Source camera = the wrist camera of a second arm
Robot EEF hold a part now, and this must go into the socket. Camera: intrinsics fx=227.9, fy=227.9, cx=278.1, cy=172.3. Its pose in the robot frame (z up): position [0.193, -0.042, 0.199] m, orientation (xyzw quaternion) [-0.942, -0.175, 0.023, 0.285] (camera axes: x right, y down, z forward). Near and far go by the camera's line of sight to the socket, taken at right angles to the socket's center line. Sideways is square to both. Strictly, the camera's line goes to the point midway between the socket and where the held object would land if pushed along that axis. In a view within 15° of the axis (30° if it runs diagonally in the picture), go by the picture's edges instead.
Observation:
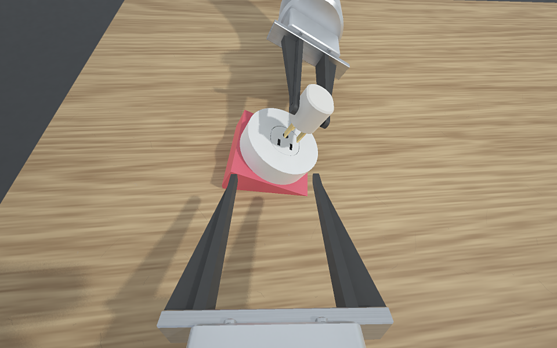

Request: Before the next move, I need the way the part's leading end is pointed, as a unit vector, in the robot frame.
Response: [-0.39, -0.11, -0.91]
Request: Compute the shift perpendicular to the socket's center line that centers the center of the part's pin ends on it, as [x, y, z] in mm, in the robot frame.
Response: [0.0, 0.0, 0.0]
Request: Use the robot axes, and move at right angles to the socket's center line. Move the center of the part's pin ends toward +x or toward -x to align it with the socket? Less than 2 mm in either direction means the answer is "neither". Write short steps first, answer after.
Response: Move to the right ≈ 0.0 mm, along [0.91, -0.20, -0.36]
Move further from the camera ≈ 0.0 mm, along [0.14, 0.97, -0.18]
x: 0.0 × 0.91 + 0.0 × 0.14 = 0.0 mm
Final answer: neither
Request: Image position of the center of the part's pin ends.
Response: (291, 133)
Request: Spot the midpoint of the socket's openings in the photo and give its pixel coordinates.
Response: (285, 140)
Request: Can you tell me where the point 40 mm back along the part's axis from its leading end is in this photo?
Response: (316, 102)
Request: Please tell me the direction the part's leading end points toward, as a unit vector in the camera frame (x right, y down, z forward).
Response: [-0.46, 0.46, 0.76]
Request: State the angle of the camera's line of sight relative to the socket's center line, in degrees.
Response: 48 deg
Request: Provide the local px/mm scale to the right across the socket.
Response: 1.1
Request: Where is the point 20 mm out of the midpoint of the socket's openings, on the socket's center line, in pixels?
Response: (296, 127)
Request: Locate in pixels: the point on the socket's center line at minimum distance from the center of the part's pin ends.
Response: (291, 133)
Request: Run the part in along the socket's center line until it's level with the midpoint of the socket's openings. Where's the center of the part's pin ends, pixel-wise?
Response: (285, 140)
